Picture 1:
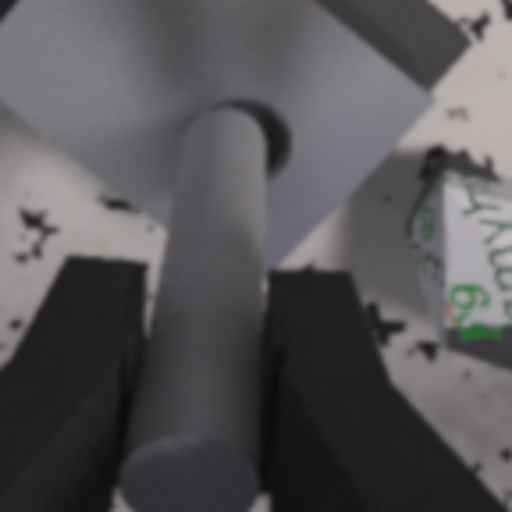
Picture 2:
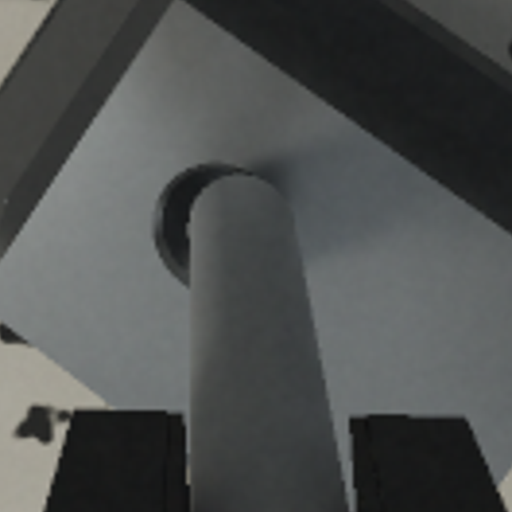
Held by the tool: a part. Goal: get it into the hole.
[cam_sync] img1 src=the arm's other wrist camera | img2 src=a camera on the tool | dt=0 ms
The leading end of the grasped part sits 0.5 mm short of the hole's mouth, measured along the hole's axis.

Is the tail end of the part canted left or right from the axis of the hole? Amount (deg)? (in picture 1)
1 deg left
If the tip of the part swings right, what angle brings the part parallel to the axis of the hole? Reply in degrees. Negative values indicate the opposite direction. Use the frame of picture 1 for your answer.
-1
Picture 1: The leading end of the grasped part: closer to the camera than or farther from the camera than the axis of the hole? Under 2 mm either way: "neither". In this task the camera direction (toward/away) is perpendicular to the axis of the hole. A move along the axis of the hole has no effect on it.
neither
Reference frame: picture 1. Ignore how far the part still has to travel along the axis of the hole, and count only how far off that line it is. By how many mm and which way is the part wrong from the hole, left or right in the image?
3.3 mm left
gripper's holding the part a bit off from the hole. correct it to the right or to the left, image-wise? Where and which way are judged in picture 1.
to the right
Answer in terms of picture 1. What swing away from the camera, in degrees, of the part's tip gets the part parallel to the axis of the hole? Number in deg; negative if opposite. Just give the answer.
+2
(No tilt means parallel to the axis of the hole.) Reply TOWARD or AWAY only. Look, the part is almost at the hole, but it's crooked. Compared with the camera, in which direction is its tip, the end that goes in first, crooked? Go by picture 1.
TOWARD
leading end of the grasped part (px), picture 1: [224, 145]
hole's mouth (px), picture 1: [242, 143]
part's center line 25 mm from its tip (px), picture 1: [218, 205]
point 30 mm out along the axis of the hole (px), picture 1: [242, 211]
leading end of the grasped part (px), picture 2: [242, 229]
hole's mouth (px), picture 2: [218, 230]
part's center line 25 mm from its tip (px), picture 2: [251, 320]
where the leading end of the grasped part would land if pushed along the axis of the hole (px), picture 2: [242, 228]
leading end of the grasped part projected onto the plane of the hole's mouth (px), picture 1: [224, 144]
